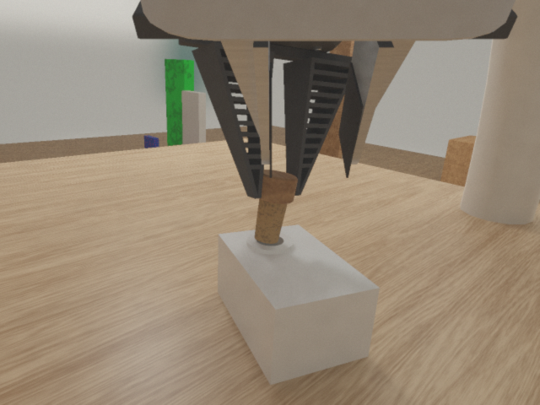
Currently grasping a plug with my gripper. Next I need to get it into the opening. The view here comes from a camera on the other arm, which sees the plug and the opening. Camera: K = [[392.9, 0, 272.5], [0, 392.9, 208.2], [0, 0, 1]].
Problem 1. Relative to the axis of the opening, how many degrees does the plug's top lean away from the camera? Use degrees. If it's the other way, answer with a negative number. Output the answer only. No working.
4
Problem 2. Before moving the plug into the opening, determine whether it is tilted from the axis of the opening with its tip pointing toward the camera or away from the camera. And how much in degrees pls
4° toward
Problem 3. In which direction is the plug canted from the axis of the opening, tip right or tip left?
left
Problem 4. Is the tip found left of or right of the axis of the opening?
left
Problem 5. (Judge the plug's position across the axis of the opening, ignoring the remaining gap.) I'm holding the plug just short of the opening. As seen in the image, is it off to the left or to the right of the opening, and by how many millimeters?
To the left, 2.5 mm
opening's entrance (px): [270, 240]
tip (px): [266, 238]
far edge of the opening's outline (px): [270, 234]
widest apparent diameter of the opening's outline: 28 px
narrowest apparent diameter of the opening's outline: 11 px
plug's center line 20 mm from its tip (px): [272, 208]
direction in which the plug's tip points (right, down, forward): [-0.18, 0.95, 0.26]
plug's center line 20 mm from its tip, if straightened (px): [267, 208]
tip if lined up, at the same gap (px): [270, 238]
